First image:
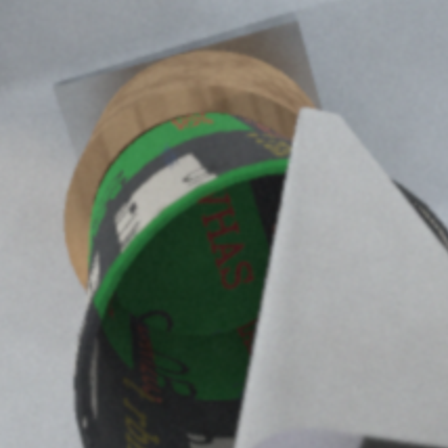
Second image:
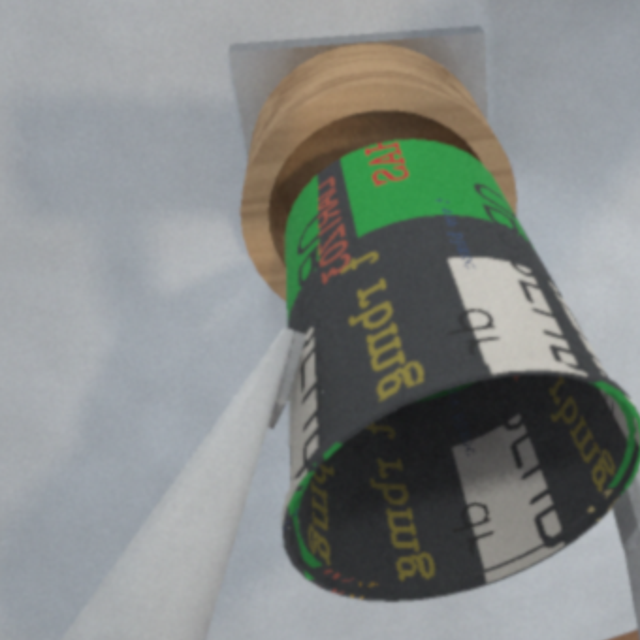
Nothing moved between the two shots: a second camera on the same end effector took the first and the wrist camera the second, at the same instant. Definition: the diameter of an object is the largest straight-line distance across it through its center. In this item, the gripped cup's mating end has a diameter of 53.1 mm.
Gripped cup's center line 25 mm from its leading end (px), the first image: (229, 261)
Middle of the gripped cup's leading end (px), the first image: (208, 226)
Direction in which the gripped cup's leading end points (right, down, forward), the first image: [-0.31, -0.10, 0.95]
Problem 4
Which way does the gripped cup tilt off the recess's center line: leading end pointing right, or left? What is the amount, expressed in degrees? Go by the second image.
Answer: Left, 2°
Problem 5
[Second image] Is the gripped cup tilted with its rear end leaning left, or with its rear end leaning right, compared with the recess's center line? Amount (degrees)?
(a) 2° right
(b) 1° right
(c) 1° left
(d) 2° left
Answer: a
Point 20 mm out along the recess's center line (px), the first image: (207, 259)
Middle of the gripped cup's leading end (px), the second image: (399, 232)
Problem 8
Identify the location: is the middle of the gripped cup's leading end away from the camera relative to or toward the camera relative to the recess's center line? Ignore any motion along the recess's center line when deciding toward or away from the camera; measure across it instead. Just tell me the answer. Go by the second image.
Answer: Away
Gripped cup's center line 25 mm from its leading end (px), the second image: (419, 303)
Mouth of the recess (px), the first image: (209, 222)
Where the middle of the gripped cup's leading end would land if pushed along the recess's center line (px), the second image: (395, 216)
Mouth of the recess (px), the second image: (384, 215)
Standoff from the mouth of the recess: 0.9 cm
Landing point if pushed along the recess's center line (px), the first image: (209, 212)
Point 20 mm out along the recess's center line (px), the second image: (392, 253)
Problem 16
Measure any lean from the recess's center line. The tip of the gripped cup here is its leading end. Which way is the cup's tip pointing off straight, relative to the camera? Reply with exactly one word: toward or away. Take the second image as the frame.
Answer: toward
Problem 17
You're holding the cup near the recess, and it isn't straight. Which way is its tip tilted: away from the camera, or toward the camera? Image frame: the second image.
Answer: toward
